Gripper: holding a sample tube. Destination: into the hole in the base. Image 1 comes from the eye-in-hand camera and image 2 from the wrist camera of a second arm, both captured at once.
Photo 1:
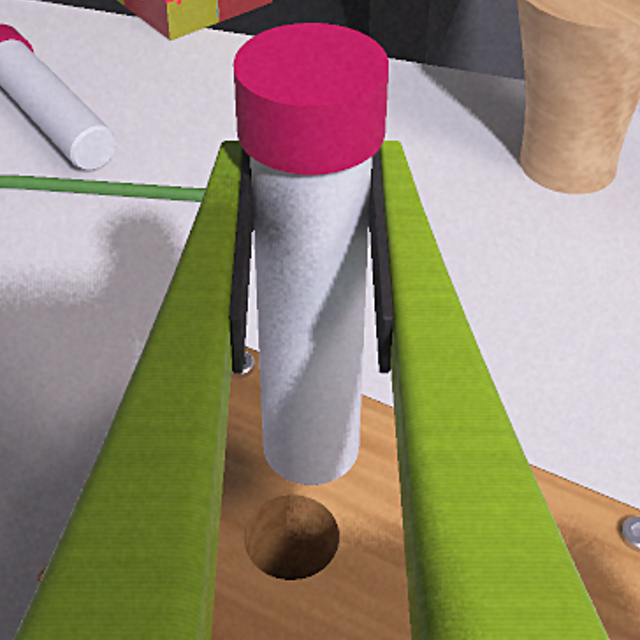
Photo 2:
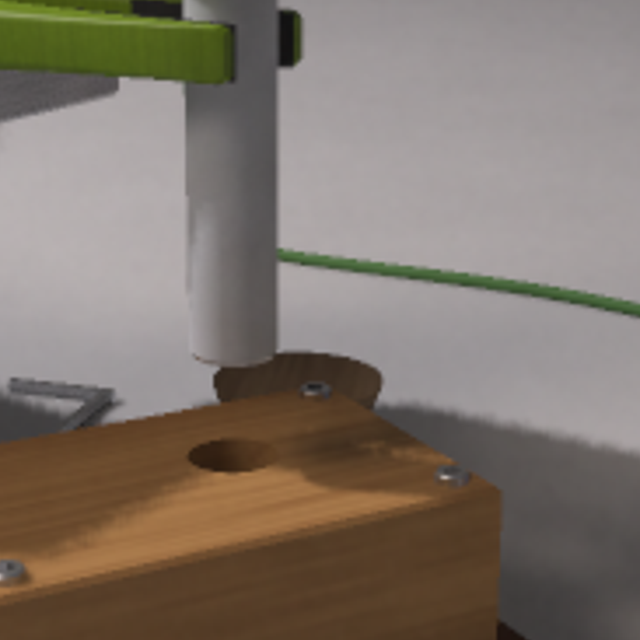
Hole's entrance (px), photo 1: (291, 536)
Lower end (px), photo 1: (311, 448)
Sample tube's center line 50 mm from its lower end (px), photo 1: (311, 171)
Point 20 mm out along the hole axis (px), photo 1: (290, 453)
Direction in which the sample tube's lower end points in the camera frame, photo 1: [0.00, 0.79, 0.61]
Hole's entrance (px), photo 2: (233, 455)
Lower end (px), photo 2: (233, 354)
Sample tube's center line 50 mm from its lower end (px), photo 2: (230, 21)
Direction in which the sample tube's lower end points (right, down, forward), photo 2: [-0.01, 0.95, 0.30]
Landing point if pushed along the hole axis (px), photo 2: (235, 464)
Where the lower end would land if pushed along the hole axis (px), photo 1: (311, 522)
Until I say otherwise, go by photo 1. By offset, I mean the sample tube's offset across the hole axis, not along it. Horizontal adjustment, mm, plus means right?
-3.0 mm
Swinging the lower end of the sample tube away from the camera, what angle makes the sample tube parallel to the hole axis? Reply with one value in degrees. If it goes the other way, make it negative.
0
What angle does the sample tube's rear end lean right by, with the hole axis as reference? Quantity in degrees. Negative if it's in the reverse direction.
0
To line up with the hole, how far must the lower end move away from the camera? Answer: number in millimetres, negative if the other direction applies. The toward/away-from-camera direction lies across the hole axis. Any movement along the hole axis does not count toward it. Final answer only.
-2.3
